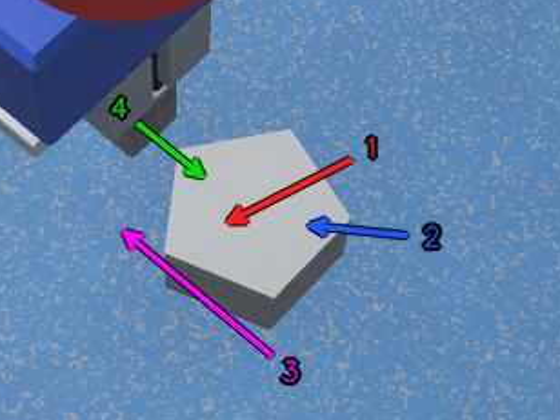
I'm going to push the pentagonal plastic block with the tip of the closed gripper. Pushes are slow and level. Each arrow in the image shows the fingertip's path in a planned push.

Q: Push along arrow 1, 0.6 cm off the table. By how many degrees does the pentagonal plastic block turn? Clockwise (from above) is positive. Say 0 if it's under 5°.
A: -29
